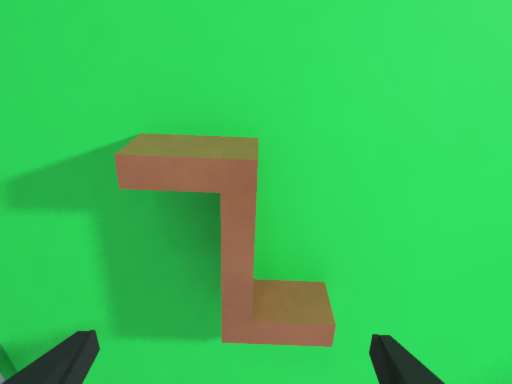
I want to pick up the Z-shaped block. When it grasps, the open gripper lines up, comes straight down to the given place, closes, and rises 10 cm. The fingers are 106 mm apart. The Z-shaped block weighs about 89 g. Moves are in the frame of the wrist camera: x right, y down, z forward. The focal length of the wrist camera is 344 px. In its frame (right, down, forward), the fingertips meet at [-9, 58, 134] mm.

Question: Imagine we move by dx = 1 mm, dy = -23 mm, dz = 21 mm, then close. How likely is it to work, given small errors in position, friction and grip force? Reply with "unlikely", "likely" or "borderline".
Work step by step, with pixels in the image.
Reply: Open fingertips: [121, 268] and [356, 271]
Their height above the table: 40 mm
Way in: clear.
Between the pads: nothing. They close 6 mm short of it.
Answer: unlikely
